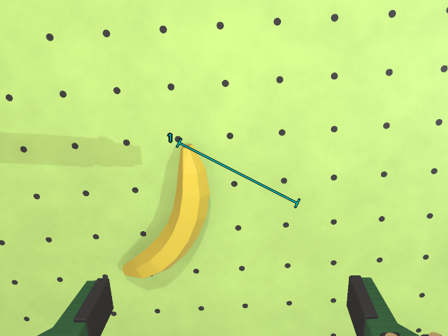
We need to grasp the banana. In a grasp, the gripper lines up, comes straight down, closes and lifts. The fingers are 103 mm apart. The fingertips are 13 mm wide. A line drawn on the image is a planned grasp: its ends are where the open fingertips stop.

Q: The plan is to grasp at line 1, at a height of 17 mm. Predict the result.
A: The fingers miss it, and close on air.
